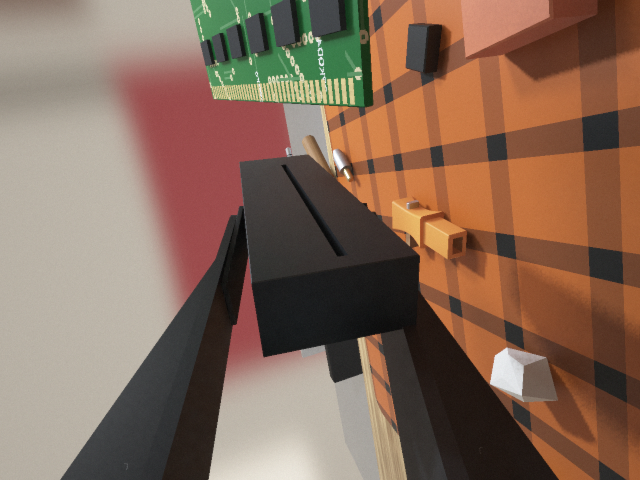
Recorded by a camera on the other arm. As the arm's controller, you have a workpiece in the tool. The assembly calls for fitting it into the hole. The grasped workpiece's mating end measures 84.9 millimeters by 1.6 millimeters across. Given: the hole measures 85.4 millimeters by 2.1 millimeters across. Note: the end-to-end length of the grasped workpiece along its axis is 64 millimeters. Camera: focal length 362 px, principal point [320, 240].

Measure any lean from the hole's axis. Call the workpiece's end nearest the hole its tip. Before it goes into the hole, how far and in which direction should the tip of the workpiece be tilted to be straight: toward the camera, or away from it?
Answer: 2° toward the camera
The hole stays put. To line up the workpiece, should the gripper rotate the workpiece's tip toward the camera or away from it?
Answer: Rotate the tip 2° toward the camera.
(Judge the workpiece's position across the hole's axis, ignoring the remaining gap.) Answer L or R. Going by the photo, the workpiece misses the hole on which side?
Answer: L
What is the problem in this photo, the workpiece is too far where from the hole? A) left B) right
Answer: A
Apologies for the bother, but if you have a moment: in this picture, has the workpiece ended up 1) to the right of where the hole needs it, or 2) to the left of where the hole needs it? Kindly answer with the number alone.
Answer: 2
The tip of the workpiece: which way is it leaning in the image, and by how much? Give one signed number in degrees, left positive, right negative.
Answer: -4°
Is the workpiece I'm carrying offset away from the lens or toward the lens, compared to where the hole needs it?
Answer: It's offset toward the lens.
